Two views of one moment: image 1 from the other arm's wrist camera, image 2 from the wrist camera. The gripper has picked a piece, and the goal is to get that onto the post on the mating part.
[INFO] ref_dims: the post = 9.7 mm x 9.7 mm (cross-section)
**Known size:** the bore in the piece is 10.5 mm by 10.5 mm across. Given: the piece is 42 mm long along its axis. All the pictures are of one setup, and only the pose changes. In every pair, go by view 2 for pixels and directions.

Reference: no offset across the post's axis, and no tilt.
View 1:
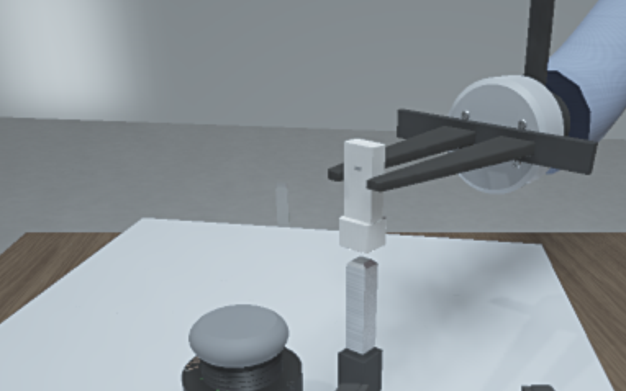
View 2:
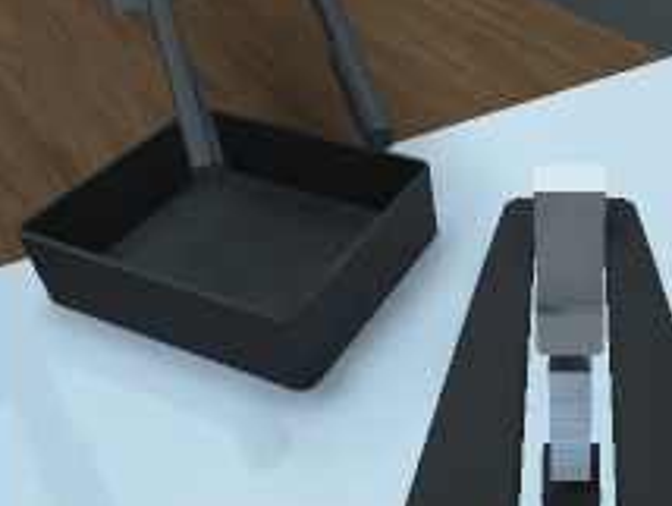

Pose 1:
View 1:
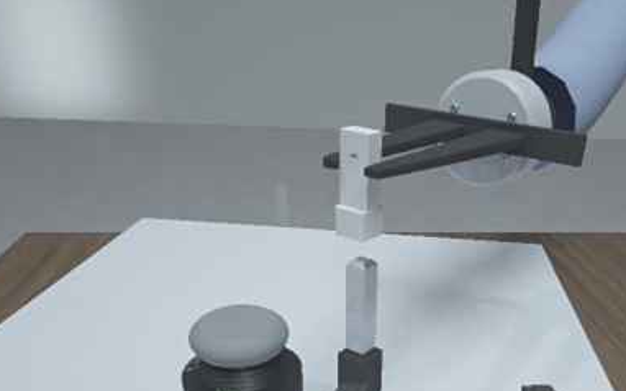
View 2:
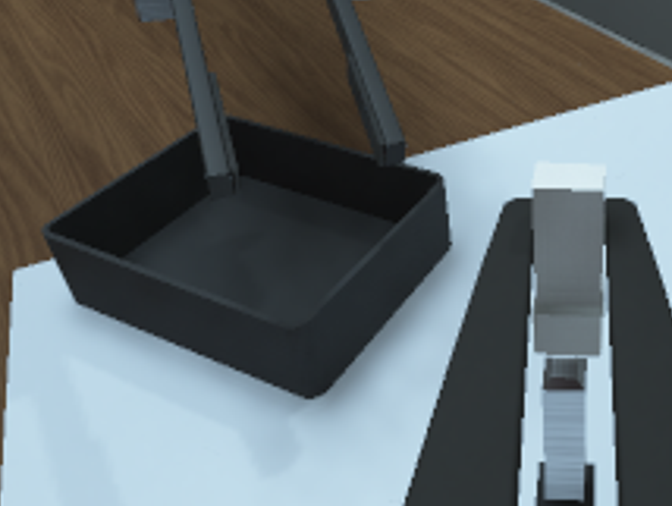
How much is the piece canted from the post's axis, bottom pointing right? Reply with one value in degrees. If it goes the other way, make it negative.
0
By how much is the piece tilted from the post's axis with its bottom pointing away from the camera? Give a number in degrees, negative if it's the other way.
0
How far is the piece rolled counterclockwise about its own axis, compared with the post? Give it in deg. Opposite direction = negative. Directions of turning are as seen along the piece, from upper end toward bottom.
-1
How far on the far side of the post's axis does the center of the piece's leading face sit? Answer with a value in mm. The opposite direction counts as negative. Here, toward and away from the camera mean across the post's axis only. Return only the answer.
0.8
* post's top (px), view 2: (564, 367)
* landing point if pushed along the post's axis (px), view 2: (570, 364)

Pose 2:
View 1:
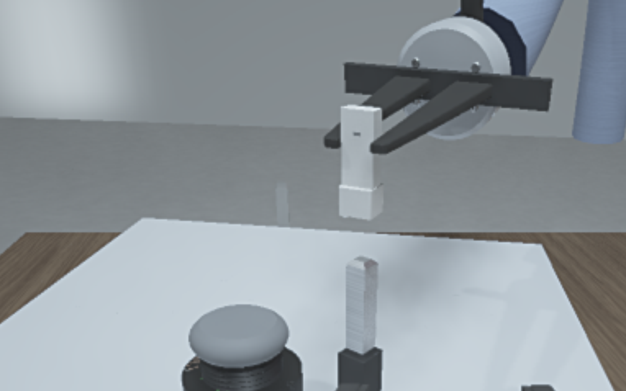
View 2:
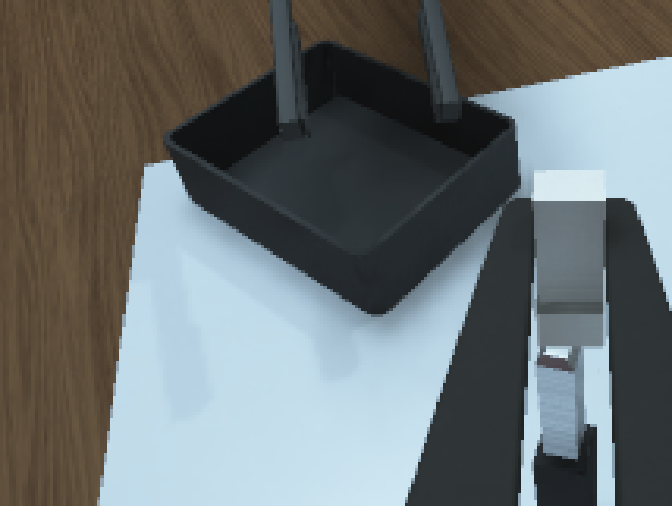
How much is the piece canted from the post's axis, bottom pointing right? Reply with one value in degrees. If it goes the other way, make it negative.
-1
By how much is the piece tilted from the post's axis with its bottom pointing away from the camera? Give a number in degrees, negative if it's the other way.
0
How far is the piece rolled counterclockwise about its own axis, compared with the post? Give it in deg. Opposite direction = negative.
13
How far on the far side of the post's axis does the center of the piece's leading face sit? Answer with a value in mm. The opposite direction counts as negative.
-6.0
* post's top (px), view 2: (559, 347)
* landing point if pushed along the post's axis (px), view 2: (572, 367)

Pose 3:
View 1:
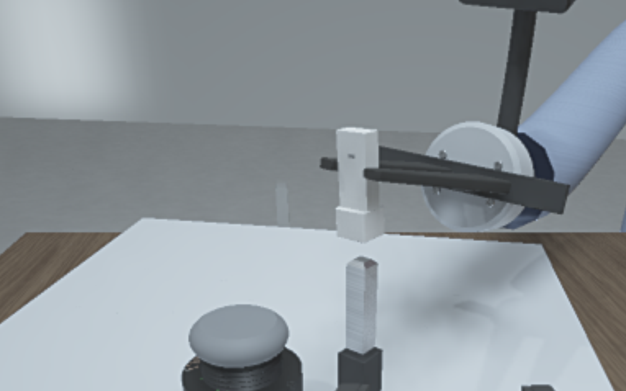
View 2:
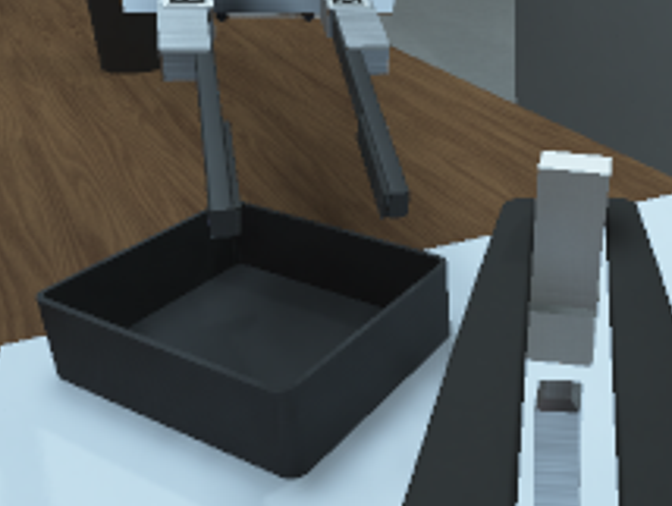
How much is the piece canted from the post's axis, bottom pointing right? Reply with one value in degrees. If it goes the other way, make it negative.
-4
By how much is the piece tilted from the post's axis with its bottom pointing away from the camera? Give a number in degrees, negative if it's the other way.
0
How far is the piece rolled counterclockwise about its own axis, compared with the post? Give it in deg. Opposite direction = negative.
0
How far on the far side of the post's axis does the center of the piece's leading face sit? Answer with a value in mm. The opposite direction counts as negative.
1.4
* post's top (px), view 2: (558, 388)
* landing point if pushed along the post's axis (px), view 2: (559, 384)

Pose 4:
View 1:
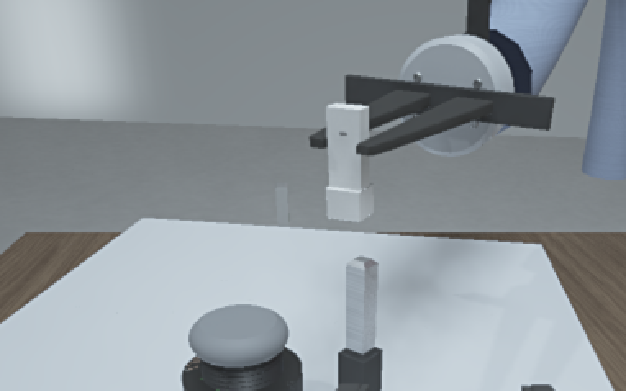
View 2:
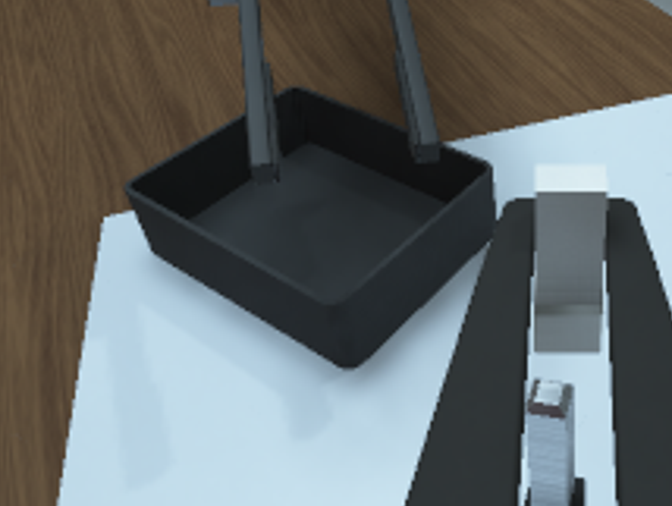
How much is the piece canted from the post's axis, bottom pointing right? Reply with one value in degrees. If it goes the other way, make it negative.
-2
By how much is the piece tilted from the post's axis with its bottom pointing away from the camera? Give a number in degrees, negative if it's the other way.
-1
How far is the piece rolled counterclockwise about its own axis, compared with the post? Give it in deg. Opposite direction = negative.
12
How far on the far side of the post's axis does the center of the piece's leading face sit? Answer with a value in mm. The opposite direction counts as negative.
2.5
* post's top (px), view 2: (549, 393)
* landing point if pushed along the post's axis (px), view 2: (568, 383)

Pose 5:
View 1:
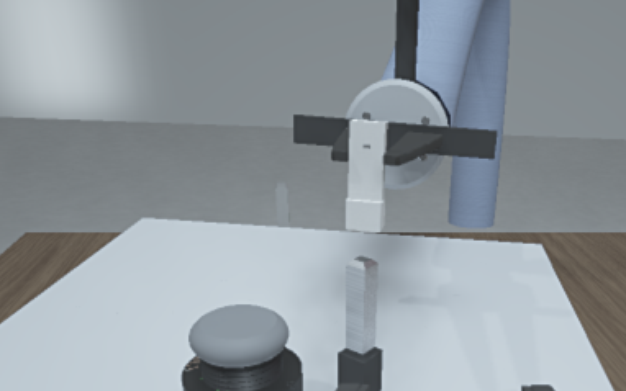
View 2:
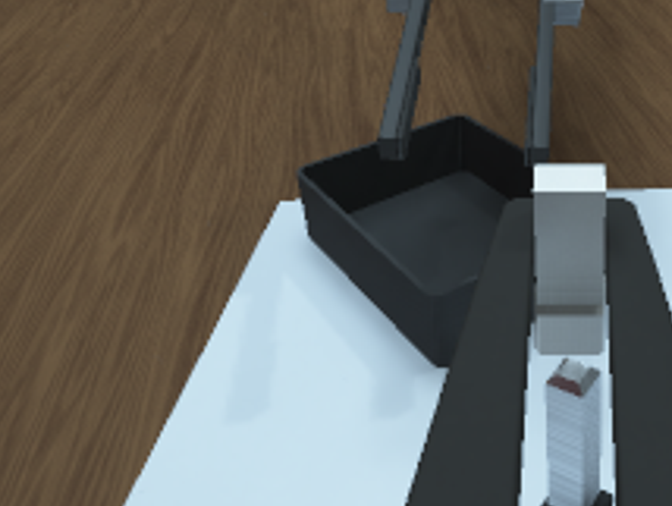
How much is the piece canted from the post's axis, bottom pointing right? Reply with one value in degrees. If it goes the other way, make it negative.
0
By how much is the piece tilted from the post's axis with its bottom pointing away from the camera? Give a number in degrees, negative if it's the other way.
7
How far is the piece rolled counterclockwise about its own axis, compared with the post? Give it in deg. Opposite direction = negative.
28
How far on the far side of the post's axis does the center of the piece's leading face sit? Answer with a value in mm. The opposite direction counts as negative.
-1.5
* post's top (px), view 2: (573, 370)
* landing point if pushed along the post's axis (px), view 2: (570, 375)
